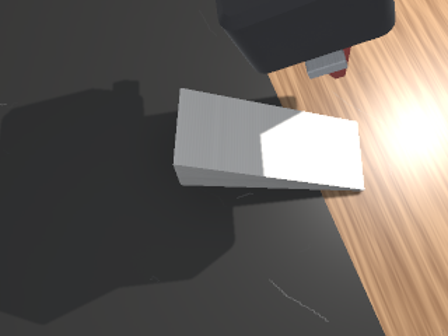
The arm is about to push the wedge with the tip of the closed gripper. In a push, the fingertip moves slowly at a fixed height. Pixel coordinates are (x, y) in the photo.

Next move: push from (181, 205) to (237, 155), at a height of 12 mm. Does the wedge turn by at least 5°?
Yes.
